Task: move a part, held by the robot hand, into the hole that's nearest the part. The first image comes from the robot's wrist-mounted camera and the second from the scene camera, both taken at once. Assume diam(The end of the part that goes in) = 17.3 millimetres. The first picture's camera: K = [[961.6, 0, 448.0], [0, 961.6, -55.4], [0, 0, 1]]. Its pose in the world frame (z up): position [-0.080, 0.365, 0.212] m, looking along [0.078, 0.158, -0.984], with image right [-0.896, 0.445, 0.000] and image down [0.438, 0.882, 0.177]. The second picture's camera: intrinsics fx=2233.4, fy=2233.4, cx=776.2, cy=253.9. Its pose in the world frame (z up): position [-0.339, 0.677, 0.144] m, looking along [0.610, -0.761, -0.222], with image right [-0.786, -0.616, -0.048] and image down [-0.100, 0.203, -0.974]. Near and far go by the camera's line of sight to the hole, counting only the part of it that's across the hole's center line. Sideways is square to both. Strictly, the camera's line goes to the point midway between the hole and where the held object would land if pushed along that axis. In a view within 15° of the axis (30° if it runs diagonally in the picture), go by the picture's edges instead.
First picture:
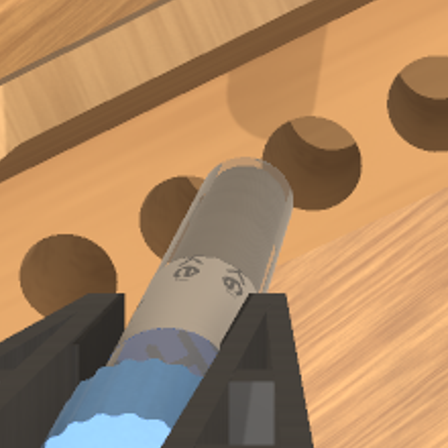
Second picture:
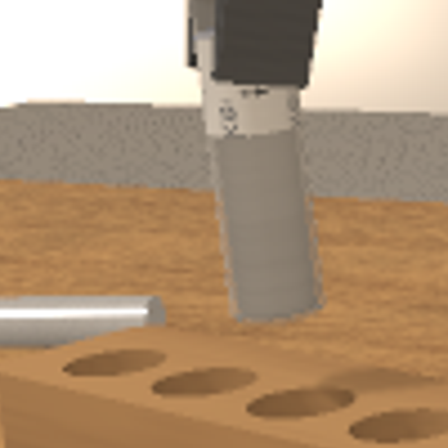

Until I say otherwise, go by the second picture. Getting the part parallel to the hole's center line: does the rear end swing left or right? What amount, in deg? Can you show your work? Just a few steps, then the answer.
Tip at [278, 313]
30 mm back along its center line: [258, 157]
If it were straight, that would be at [263, 156]
The difference has a component of 4.3 px left
At about 5.57 px/mm, that's 4.3 / 5.57 = 0.8 mm
Its rear end leans asin(0.8 / 30) = 2° that way, so its tip points right
Final answer: Right, 2 degrees
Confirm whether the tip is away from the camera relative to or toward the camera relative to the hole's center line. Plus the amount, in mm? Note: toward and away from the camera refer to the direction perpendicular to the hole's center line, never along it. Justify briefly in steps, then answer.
The second picture: tip at [278, 313], hole at [301, 402]
The first picture: tip at [247, 198], hole at [311, 164]
Let g be the gap along the axis, d the offset away from the second picture's camera, and s the offset to the right in the second picture
s ≈ -2.4 mm
In the second picture it looks 17.0 mm out along the axis: 0.96 g + 0.27 d = 17.0
In the first picture it looks -9.2 mm across the axis (right is positive): -0.99 d - 0.13 s = -9.2
Solving: g = 15.0 mm, d = 9.6 mm
Final answer: Away, 9.6 mm
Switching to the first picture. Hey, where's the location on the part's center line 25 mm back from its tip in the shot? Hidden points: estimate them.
[217, 270]
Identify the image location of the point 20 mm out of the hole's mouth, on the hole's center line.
[296, 208]
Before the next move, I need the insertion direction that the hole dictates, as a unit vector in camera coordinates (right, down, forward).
[0.00, -0.18, 0.98]
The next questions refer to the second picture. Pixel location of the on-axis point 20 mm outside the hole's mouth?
[290, 297]
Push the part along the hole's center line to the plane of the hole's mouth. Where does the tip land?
[286, 390]
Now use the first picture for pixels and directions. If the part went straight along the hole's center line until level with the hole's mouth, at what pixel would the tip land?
[262, 165]
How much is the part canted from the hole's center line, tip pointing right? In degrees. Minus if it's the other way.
-1
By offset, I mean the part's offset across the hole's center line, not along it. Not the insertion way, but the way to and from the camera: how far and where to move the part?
4.1 mm closer to the camera
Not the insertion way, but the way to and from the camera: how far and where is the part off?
4.1 mm too far from the camera
